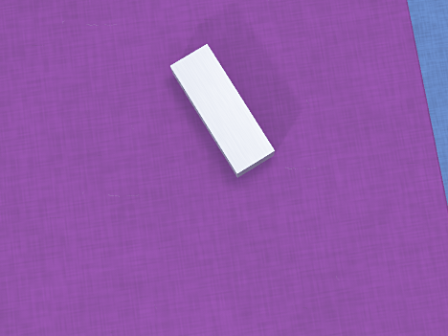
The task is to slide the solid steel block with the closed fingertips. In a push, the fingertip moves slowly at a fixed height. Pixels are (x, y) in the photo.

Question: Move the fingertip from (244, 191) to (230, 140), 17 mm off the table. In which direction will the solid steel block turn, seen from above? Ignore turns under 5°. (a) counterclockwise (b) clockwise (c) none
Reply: c

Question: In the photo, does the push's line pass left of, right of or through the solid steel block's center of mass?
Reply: Through it
